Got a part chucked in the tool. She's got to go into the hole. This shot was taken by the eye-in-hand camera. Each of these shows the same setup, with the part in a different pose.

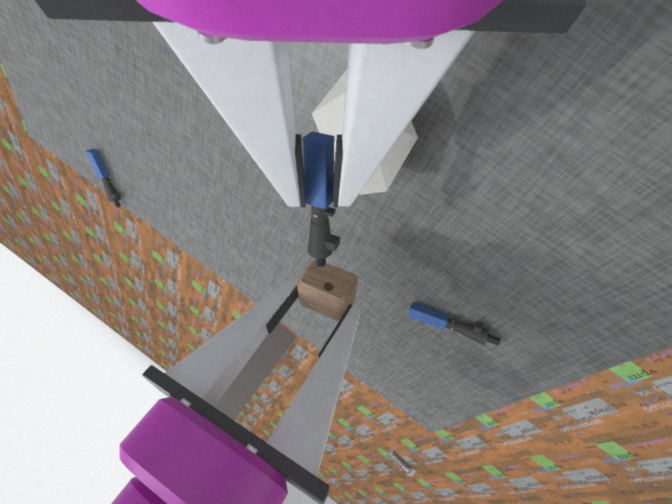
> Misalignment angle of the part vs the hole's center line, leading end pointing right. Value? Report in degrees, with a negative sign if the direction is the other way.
0
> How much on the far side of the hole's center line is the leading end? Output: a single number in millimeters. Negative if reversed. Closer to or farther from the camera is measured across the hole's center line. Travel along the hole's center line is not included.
+1.2
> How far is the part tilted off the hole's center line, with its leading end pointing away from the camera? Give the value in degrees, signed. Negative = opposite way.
-7

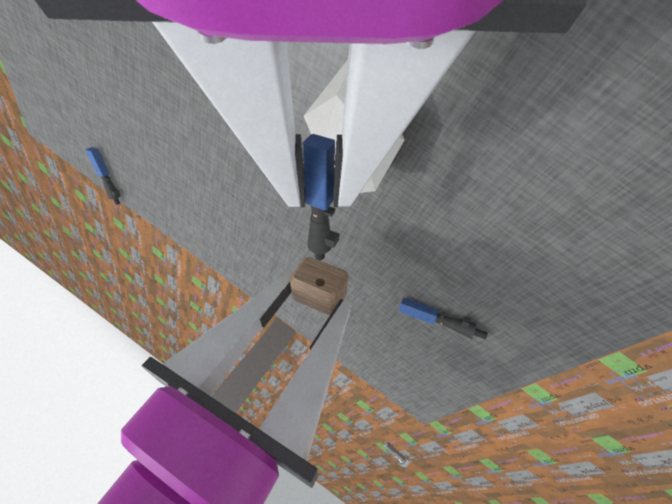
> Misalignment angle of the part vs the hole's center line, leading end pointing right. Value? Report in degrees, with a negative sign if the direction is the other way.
0
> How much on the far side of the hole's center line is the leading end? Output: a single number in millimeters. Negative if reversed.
0.0
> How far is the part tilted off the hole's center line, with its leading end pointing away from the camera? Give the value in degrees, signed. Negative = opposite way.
0

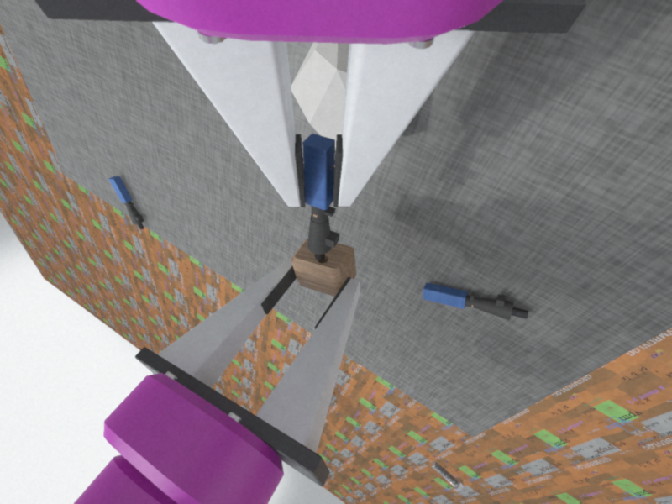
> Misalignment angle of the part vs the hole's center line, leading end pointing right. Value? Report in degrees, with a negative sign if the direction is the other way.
-7
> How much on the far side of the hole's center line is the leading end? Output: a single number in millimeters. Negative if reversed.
+0.3
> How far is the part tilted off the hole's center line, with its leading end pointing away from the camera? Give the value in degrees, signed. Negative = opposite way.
+6
